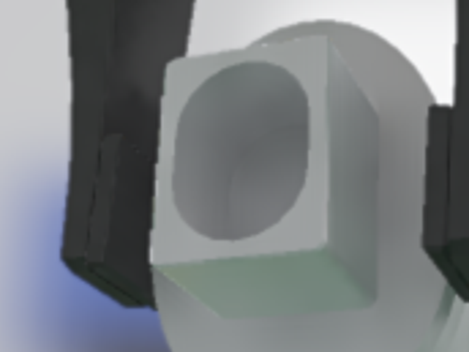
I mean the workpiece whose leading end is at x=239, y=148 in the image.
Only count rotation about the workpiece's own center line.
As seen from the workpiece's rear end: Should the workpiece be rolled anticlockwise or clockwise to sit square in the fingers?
Anticlockwise
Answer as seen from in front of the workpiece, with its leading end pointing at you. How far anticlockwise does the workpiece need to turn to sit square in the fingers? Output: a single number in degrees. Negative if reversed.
-3
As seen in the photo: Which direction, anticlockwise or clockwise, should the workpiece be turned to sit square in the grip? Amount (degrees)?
Clockwise, 3°
